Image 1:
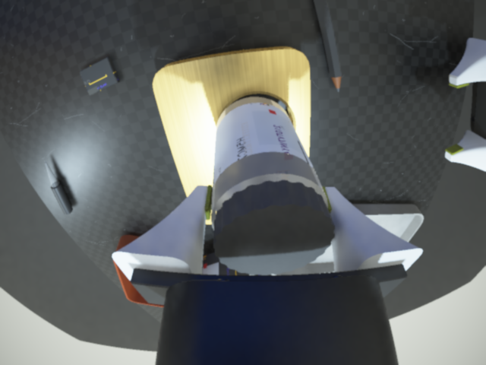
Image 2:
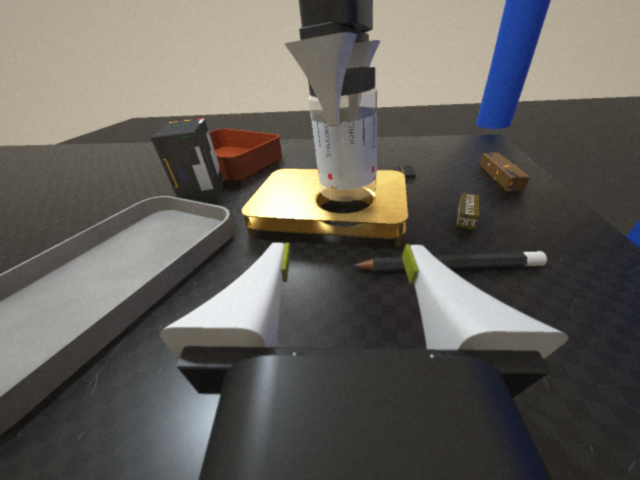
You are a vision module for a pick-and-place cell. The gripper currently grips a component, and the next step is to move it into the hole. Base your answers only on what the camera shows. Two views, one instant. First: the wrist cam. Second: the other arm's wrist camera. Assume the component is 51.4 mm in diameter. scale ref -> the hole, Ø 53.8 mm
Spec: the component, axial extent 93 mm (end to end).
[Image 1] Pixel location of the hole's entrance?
(257, 129)

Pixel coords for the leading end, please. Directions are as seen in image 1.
(253, 130)

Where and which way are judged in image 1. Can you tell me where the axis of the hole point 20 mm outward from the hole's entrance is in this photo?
(260, 143)

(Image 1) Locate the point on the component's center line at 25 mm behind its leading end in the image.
(257, 150)

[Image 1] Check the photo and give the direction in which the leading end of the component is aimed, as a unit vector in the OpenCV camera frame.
[-0.06, -0.65, 0.75]

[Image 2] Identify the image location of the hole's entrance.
(344, 197)

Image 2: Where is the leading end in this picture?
(348, 189)

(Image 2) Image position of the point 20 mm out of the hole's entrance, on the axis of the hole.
(344, 177)

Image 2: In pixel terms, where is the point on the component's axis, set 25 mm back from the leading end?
(346, 162)

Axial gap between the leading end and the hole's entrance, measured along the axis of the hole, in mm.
7.5 mm

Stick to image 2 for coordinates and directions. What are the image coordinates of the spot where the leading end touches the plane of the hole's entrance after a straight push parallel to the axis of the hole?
(348, 196)

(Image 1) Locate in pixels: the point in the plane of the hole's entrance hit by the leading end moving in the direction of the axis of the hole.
(252, 126)

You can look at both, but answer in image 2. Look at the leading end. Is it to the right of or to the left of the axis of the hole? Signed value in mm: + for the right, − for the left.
+3.5

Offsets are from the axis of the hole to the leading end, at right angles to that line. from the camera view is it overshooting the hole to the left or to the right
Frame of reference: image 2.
to the right

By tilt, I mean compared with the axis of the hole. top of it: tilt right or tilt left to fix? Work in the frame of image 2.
right

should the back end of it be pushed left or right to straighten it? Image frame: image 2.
right

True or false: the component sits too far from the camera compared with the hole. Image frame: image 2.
True

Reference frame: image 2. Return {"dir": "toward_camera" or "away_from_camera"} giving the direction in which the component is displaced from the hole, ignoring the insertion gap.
{"dir": "away_from_camera"}
